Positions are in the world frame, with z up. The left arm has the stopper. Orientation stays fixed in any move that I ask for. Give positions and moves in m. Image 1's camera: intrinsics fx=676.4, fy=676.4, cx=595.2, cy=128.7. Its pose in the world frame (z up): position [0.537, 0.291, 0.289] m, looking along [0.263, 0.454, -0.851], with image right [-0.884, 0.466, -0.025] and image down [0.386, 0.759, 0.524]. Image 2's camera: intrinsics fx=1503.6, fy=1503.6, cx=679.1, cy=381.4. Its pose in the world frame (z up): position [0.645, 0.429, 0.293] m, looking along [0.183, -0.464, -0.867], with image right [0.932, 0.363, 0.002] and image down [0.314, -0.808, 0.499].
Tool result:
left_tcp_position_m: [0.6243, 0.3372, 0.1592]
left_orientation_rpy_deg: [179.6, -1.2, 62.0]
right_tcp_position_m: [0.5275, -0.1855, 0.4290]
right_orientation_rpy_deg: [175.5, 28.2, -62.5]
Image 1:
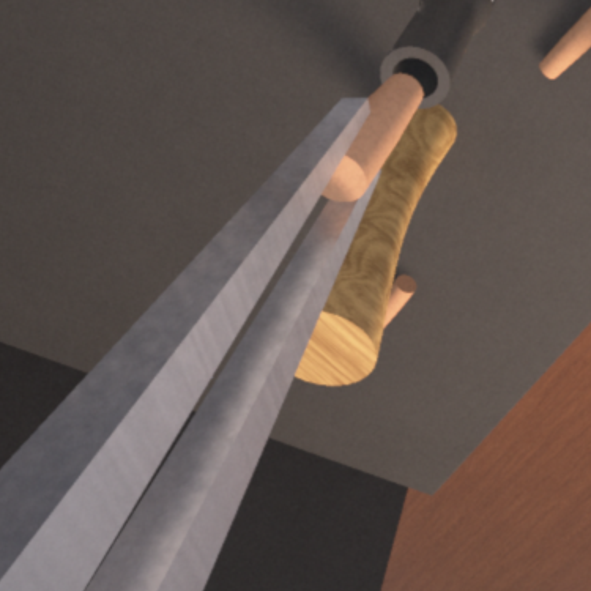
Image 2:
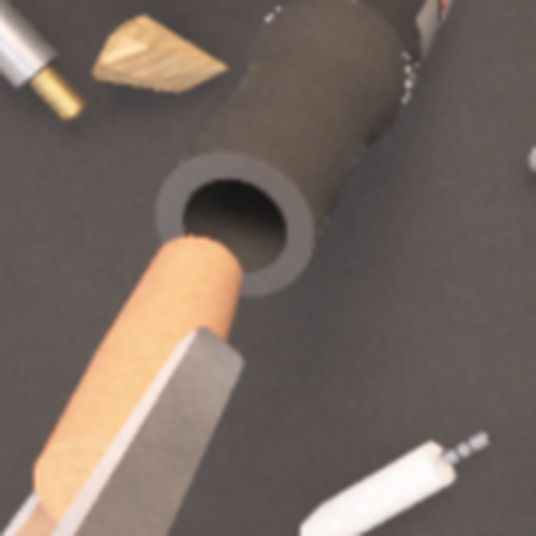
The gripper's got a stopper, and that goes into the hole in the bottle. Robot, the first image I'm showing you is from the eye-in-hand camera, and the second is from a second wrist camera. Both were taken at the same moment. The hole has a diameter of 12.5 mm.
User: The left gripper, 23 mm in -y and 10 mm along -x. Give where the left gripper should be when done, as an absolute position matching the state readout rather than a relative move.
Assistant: [0.6143, 0.3142, 0.1592]

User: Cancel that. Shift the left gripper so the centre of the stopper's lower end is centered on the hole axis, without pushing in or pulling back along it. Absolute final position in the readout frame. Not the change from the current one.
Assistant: [0.6254, 0.3389, 0.1592]
